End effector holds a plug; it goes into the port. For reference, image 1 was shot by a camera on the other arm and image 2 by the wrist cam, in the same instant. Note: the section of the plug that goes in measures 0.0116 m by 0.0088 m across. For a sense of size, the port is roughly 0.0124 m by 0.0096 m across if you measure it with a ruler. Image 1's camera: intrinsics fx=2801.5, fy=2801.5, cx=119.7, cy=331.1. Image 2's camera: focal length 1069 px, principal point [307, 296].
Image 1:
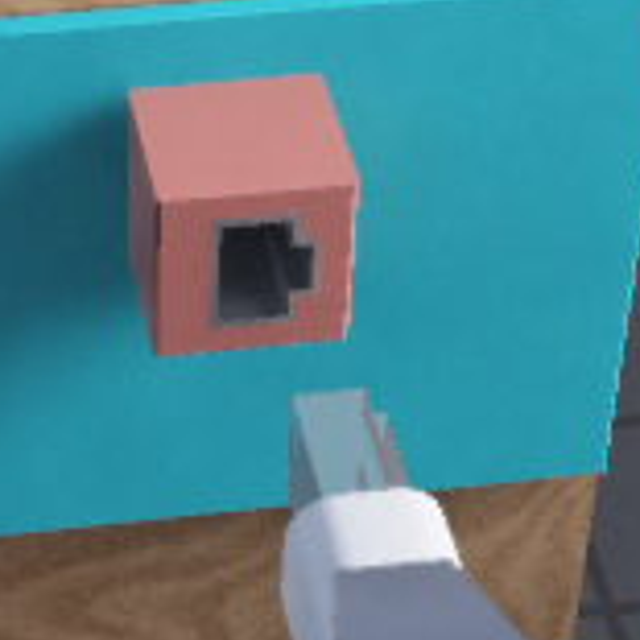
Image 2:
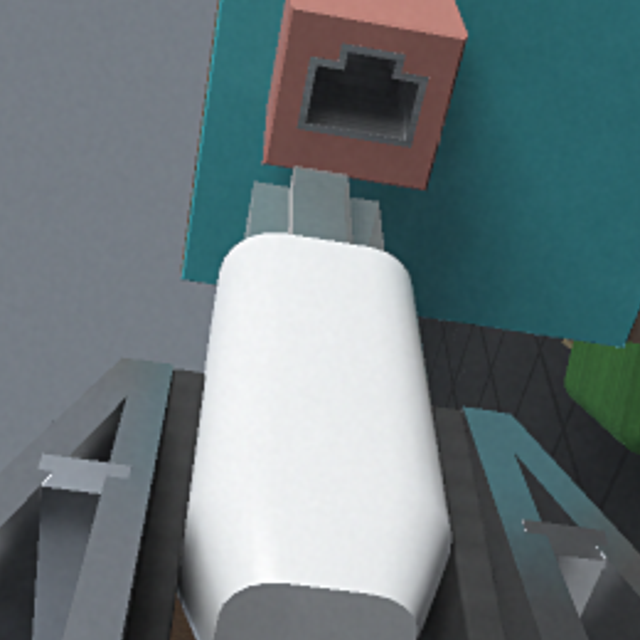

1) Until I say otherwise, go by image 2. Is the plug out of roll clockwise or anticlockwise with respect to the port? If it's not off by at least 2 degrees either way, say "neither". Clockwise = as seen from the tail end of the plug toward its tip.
neither

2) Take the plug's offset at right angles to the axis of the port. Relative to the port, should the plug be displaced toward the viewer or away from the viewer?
Away from the viewer

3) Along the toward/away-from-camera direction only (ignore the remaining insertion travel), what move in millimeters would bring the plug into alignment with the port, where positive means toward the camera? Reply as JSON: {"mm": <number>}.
{"mm": -1.7}

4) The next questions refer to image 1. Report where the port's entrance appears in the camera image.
[254, 272]

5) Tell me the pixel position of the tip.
[324, 437]

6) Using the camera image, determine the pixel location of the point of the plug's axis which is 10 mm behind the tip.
[347, 513]

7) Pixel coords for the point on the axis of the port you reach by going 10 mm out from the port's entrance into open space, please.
[273, 335]

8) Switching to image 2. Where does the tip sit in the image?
[310, 221]

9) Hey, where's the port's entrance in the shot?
[361, 103]

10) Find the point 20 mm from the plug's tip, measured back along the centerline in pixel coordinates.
[310, 345]

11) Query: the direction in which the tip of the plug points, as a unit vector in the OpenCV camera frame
[0.00, -0.53, 0.84]

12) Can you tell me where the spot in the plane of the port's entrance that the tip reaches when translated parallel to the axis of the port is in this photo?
[309, 93]

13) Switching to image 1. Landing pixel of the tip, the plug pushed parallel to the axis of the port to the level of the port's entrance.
[258, 222]
